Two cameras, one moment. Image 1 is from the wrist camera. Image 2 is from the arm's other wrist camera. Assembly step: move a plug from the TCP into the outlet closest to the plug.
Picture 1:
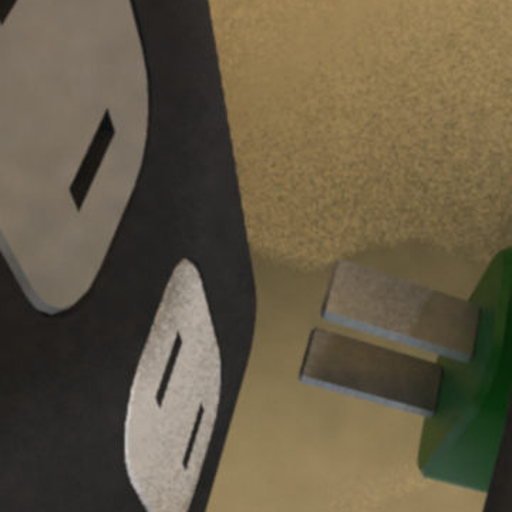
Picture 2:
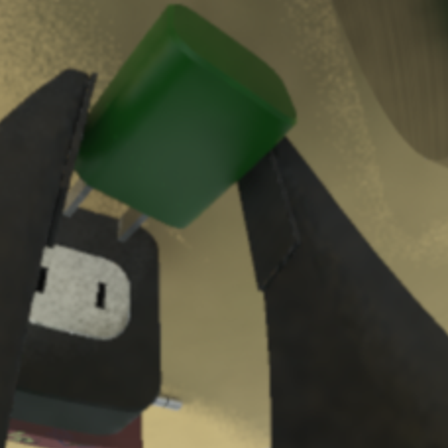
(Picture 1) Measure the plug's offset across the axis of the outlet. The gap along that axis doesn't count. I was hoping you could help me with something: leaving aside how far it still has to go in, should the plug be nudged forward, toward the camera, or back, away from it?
forward
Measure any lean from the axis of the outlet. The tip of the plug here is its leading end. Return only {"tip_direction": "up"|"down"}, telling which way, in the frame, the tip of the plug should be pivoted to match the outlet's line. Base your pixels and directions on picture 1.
{"tip_direction": "down"}
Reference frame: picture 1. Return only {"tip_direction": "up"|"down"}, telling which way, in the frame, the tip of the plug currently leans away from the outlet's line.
{"tip_direction": "up"}
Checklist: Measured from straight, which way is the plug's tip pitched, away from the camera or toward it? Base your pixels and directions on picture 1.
The tip is pitched 10° toward the camera.
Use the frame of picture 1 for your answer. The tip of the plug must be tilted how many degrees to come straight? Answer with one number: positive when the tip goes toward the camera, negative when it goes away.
-10°
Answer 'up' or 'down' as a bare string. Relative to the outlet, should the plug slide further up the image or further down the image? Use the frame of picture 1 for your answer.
down
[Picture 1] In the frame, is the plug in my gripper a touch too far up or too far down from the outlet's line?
up
